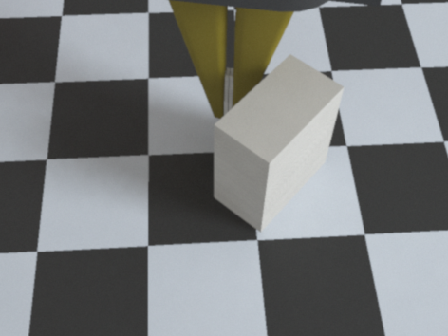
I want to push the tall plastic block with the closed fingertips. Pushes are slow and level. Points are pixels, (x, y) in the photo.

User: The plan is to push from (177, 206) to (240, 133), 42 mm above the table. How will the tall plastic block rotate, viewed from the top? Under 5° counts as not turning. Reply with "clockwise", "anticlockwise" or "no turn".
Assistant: clockwise
